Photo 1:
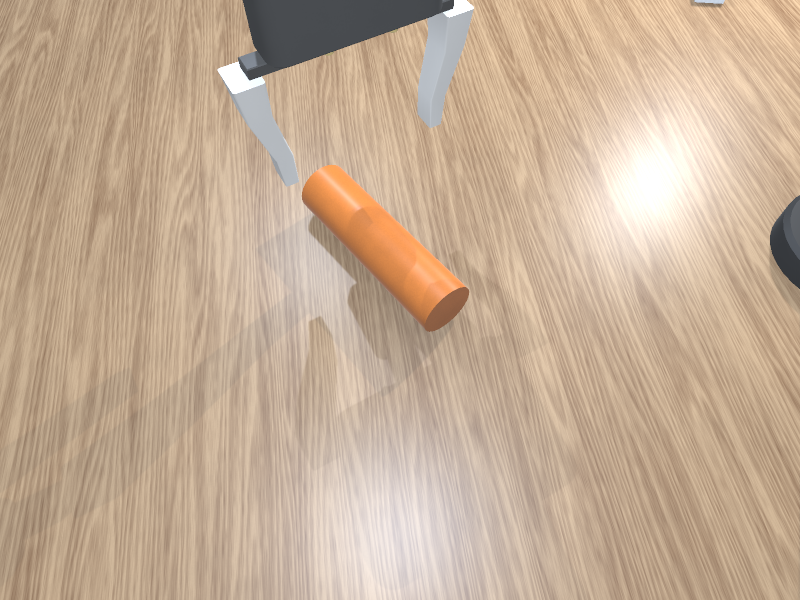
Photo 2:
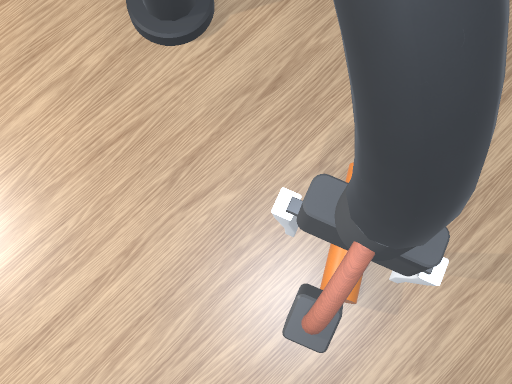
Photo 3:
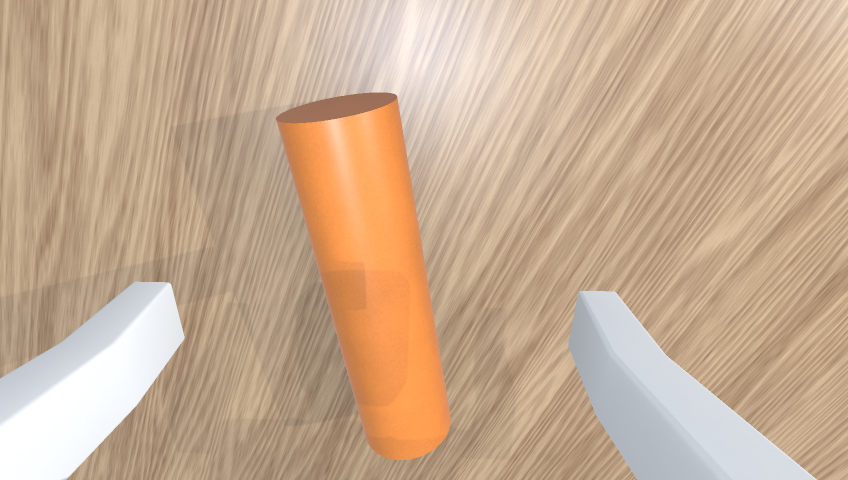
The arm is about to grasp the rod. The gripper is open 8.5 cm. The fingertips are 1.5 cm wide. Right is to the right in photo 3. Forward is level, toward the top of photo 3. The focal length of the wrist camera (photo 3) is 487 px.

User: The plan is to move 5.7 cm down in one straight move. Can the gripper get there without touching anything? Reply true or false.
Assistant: true

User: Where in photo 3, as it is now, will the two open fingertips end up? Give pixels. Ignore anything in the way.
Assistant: (260, 208) and (525, 213)
